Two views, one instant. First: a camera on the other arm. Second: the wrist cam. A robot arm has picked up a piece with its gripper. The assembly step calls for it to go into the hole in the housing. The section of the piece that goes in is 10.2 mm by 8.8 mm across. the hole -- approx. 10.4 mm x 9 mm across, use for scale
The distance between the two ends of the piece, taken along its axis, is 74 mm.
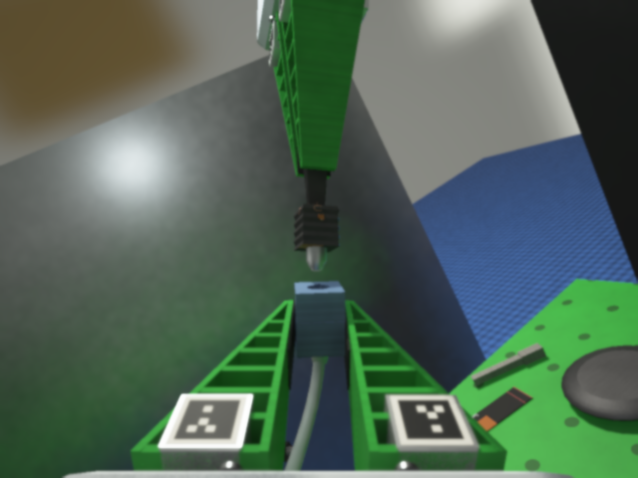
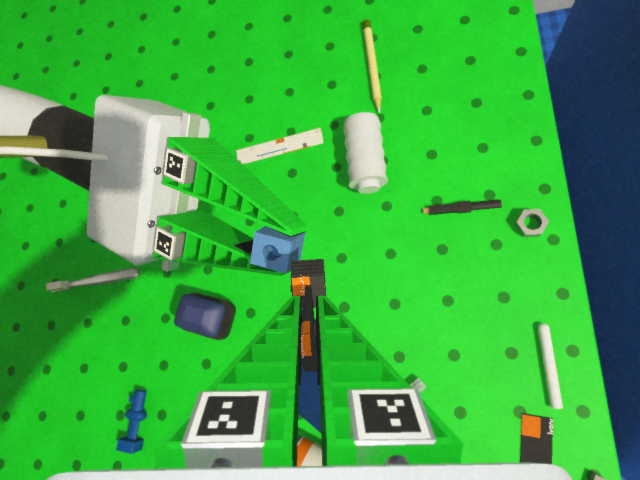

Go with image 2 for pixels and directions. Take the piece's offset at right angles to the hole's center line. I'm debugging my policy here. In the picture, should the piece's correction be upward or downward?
Upward

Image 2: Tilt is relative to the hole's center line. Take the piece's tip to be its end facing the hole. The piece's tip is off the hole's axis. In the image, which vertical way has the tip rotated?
Up

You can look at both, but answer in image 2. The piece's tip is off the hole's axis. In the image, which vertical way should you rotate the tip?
Down

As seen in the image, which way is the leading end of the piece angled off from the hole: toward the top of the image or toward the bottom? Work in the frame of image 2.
top

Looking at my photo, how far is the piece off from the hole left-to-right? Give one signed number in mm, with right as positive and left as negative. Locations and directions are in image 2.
+22 mm

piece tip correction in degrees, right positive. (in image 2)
17

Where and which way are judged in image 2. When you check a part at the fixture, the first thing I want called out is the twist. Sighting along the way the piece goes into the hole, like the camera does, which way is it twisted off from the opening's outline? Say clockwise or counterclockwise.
counterclockwise

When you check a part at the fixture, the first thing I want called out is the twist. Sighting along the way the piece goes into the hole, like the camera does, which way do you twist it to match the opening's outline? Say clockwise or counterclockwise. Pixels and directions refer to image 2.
clockwise

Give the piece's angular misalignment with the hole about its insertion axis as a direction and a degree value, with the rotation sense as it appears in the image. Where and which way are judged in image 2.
anticlockwise 14 deg
